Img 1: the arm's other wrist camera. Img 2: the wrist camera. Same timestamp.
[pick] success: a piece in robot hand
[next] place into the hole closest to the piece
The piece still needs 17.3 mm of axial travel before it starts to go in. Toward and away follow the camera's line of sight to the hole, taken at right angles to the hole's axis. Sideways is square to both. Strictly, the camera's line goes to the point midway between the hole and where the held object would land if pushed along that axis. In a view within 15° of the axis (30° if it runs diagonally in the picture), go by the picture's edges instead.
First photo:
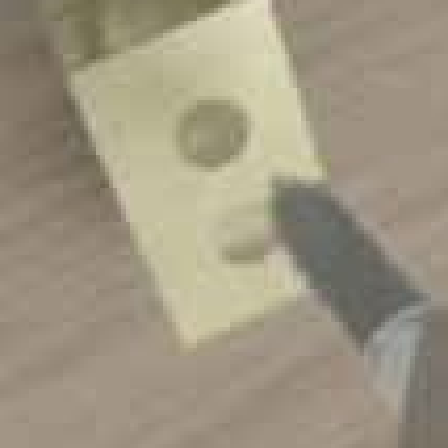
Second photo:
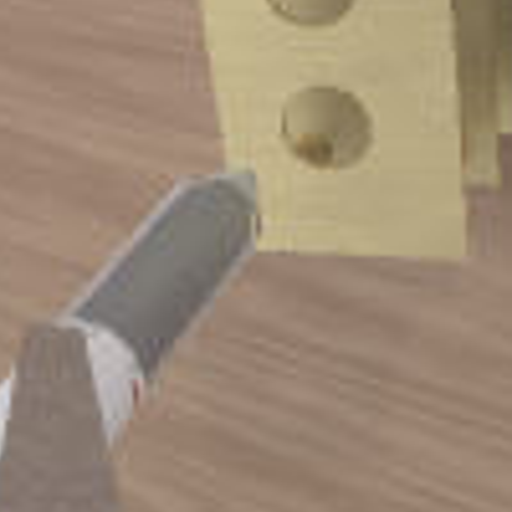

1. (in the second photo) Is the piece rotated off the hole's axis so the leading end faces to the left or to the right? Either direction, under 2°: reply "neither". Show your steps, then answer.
Leading end at [246, 178]
30 mm back along its center line: [141, 308]
If it were straight, that would be at [155, 311]
The difference has a component of 13.2 px to the left
At about 9.53 px/mm, that's 13.2 / 9.53 = 1.4 mm
Its rear end leans asin(1.4 / 30) = 3° that way, so its leading end points to the right
Final answer: Right

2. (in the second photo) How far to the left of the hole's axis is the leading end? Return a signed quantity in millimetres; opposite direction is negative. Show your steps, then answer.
Leading end at [246, 178], hole at [325, 128]
Gap along the axis ≈ 17.3 mm
Pushed straight in, it lands at [289, 117]
Its miss has a component of 36.2 px to the left
Scale that way ≈ 7.78 px/mm
Offset = 36.2 / 7.78 = 4.7 mm
Final answer: 4.7
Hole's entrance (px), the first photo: [212, 133]
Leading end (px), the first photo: [278, 183]
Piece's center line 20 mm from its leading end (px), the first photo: [335, 253]
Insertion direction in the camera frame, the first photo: [-0.42, -0.51, 0.75]
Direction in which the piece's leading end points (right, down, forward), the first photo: [-0.47, -0.50, 0.73]
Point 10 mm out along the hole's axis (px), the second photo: [303, 163]
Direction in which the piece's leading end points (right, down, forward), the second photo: [0.47, -0.49, 0.73]
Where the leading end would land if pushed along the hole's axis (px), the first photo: [243, 129]

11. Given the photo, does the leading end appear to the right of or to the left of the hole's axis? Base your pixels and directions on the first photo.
Right

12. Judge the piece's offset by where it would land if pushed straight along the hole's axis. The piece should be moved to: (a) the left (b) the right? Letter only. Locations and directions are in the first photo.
a
